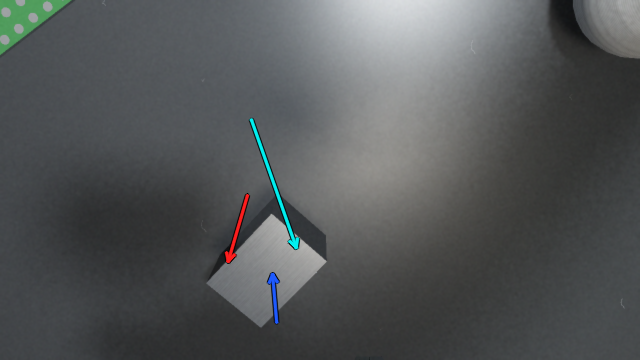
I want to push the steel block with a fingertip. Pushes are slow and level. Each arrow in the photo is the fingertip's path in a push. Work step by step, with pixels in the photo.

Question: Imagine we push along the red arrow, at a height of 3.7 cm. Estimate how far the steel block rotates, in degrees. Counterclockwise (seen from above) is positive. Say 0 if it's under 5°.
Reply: Center of mass: (269, 257)
Path: (247, 195) to (228, 261)
Looking along the push, its line passes 2.2 cm right of the center of mass.
Pushing on the right turns it counterclockwise.
Answer: 12
